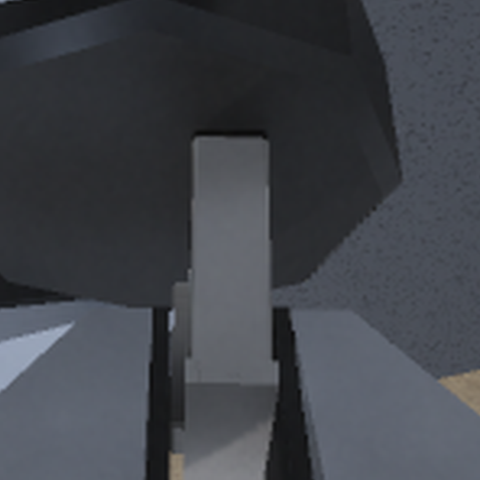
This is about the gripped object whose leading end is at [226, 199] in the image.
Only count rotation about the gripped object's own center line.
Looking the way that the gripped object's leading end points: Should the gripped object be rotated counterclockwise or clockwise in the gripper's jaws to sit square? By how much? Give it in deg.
0.0°

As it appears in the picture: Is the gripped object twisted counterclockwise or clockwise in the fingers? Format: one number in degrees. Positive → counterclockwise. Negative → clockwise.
0.0

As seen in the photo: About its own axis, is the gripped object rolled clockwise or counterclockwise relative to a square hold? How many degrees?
0.0°
